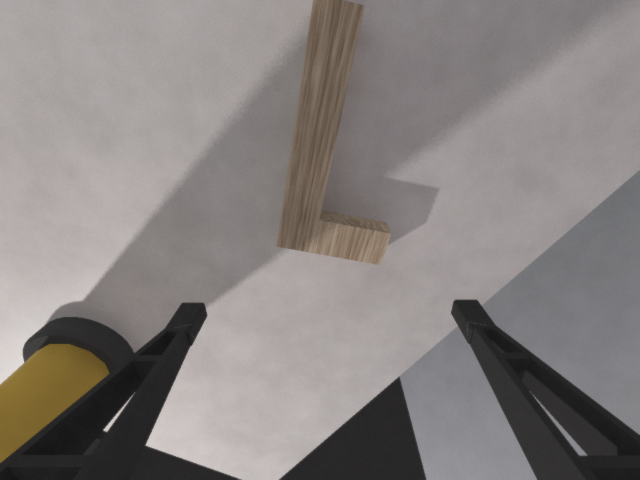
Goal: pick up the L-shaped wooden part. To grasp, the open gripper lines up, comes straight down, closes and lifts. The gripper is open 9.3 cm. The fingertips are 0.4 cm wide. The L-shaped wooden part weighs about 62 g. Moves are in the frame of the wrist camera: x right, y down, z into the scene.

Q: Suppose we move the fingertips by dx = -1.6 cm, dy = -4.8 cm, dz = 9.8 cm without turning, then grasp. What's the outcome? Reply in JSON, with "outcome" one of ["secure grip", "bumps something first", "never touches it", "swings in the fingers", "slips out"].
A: {"outcome": "secure grip"}

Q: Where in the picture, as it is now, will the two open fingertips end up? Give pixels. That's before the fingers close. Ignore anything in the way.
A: [235, 210] and [367, 207]

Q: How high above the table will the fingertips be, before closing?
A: 0.9 cm

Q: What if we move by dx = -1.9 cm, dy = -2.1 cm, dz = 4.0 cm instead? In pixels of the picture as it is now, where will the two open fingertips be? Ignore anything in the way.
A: [199, 251] and [380, 248]

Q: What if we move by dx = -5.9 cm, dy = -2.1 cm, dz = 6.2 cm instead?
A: [146, 249] and [304, 247]

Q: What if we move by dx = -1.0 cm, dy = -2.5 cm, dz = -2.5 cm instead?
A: [141, 245] and [454, 240]

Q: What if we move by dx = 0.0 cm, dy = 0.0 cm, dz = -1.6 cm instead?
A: [188, 320] and [473, 317]
